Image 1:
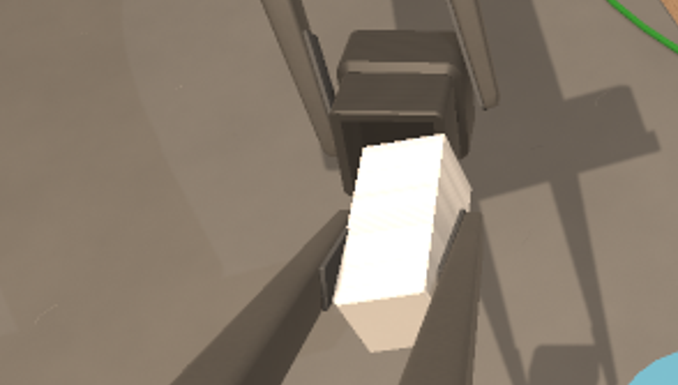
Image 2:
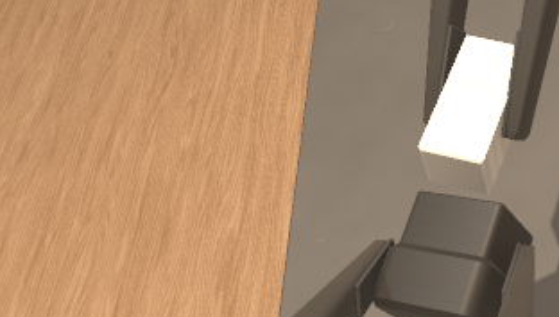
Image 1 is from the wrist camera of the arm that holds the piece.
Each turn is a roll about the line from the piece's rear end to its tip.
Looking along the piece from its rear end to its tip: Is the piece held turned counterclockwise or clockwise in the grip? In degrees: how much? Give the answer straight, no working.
counterclockwise, 13.3°
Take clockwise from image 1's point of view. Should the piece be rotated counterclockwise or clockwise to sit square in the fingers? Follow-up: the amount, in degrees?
clockwise, 13.3°
